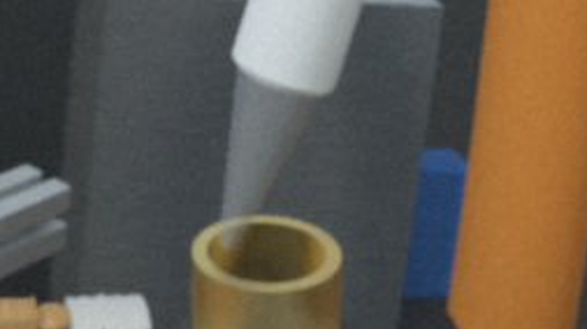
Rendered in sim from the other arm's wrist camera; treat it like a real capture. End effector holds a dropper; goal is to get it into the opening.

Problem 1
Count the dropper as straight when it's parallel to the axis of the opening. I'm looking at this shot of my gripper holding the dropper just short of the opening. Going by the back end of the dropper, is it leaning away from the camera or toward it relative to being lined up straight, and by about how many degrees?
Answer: Away from the camera, 3°
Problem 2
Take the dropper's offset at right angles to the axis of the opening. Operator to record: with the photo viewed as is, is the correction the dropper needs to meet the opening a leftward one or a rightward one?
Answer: Rightward
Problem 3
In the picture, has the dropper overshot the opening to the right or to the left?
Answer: It has overshot to the left.
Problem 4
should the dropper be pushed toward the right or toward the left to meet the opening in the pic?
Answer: toward the right
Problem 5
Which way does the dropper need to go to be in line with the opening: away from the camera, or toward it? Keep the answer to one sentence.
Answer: It needs to go away from the camera.
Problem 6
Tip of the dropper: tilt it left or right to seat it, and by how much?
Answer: Right by 17°
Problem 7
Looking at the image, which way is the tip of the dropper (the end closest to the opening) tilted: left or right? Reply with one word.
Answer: left
